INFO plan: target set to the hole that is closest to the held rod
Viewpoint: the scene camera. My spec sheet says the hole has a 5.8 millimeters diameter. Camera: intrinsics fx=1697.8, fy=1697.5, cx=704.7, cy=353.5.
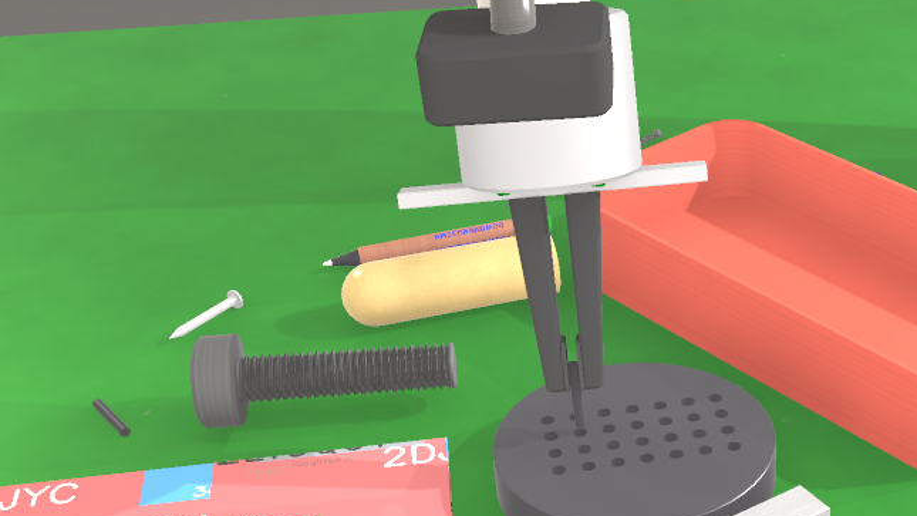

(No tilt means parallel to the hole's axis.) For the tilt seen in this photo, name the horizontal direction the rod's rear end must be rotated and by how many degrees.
Right, 2.7°

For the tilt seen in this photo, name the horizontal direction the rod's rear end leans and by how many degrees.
Left, 2.7°

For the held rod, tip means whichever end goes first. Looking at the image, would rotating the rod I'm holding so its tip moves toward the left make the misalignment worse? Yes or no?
No
